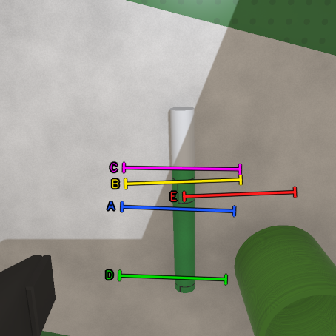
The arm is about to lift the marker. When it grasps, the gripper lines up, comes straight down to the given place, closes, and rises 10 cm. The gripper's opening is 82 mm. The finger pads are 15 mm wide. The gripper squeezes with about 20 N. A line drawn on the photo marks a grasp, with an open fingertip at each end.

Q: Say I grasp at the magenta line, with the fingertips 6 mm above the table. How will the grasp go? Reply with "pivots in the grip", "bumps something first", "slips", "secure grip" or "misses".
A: secure grip
